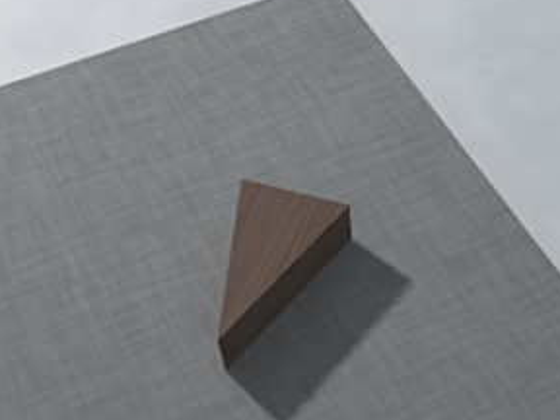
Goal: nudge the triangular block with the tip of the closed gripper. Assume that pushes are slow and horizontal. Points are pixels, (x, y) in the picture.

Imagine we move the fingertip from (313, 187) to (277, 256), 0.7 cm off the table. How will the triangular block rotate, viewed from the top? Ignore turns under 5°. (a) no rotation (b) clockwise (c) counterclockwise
a
